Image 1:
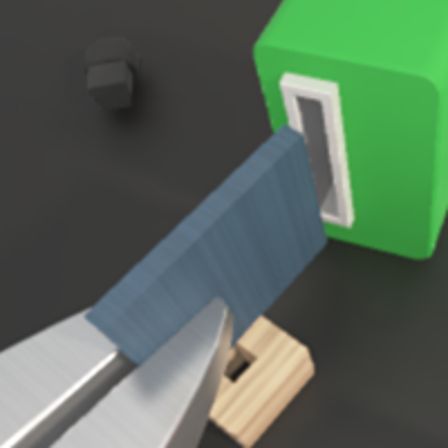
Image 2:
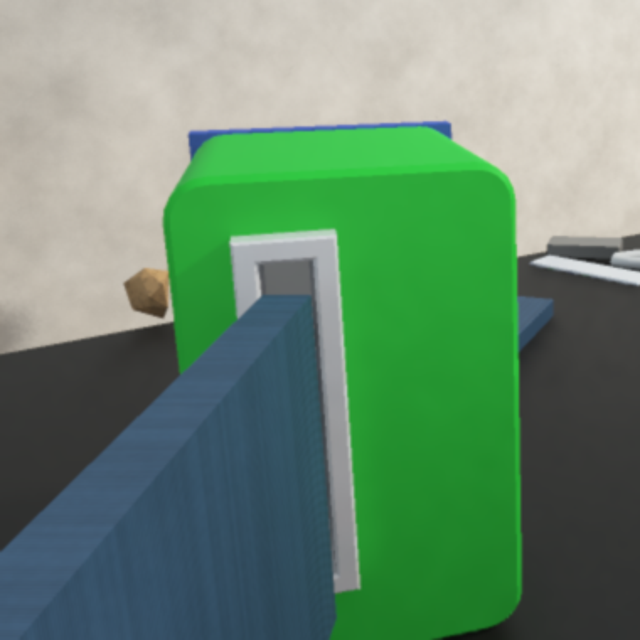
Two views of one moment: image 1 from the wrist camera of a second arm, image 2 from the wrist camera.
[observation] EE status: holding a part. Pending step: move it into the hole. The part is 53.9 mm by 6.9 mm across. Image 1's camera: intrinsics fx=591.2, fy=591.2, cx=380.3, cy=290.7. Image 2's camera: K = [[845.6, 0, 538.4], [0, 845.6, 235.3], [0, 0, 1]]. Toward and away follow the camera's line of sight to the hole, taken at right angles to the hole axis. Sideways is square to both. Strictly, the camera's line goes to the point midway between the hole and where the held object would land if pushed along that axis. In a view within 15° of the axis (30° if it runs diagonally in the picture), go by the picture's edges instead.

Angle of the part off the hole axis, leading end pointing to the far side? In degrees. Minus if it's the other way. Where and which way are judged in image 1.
-8.6
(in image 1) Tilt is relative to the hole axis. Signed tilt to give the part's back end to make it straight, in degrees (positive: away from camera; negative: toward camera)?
-8.6°
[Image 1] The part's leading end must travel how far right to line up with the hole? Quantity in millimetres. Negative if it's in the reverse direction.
-0.5
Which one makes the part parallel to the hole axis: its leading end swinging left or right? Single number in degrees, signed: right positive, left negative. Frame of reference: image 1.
-16.0
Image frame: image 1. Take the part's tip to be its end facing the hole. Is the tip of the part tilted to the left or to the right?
The tip is tilted to the right.
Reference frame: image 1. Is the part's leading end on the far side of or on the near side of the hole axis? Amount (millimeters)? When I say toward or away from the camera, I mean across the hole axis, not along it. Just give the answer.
far side, 1.2 mm
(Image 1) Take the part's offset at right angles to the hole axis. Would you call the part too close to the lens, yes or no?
No
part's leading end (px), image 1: (309, 189)
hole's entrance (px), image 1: (319, 165)
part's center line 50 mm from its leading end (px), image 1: (197, 305)
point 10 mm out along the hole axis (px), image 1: (307, 188)
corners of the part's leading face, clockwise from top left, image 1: (285, 123), (303, 133), (327, 241), (312, 232)
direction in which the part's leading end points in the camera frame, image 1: [0.59, -0.72, 0.36]
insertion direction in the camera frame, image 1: [0.31, -0.83, 0.46]
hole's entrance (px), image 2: (299, 429)
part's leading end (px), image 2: (302, 464)
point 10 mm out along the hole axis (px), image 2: (301, 458)
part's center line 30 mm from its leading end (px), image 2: (227, 599)
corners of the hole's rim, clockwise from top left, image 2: (258, 265), (313, 260), (336, 575), (287, 584)
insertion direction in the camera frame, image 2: [-0.30, -0.22, 0.93]
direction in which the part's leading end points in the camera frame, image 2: [0.02, -0.26, 0.97]
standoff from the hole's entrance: 9.4 mm
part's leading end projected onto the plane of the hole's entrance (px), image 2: (300, 436)
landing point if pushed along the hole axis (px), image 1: (319, 167)
